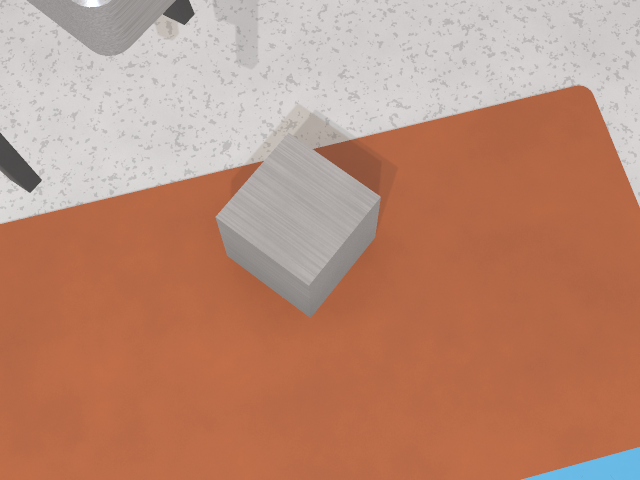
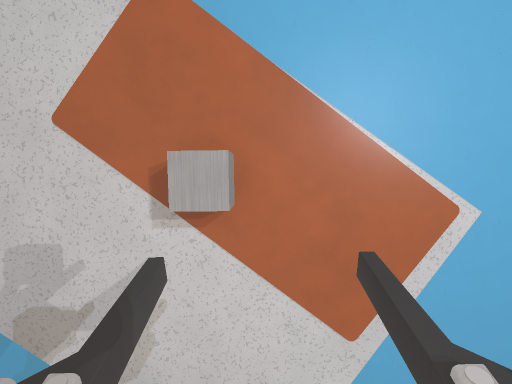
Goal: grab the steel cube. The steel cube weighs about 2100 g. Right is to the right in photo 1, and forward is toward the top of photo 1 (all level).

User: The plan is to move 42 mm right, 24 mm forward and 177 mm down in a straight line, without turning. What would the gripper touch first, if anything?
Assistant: Nothing
